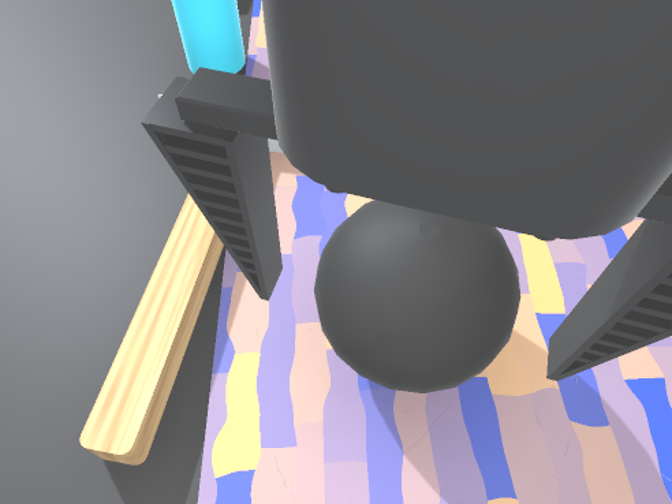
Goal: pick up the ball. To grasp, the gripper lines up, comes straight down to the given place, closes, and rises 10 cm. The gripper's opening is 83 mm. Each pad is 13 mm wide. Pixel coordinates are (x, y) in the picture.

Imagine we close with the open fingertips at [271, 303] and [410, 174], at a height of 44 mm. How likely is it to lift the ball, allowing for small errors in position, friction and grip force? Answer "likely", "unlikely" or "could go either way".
unlikely
